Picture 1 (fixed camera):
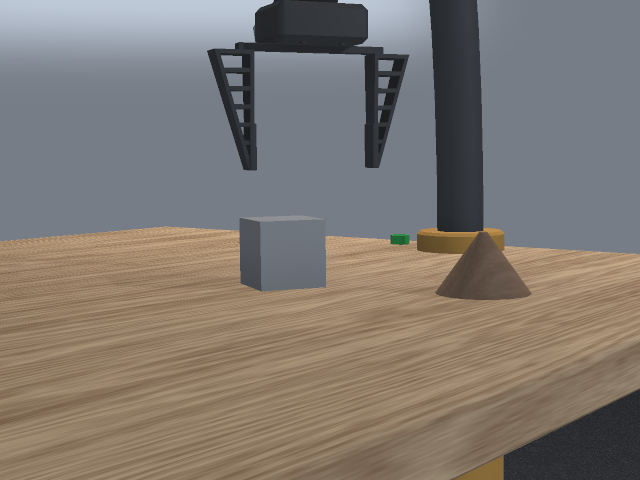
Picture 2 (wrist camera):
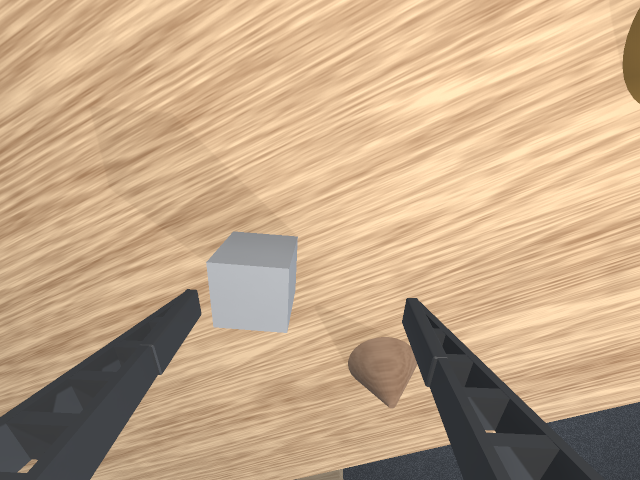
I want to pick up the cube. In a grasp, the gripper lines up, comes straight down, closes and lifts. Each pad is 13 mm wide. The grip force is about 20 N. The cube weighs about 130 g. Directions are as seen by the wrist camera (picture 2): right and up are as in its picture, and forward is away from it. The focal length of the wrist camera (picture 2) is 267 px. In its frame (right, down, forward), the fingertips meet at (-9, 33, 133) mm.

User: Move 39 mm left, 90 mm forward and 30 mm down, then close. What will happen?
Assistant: The fingers miss it, and close on air.

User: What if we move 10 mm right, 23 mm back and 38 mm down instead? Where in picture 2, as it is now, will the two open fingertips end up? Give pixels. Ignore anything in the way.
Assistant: (199, 407) and (445, 418)
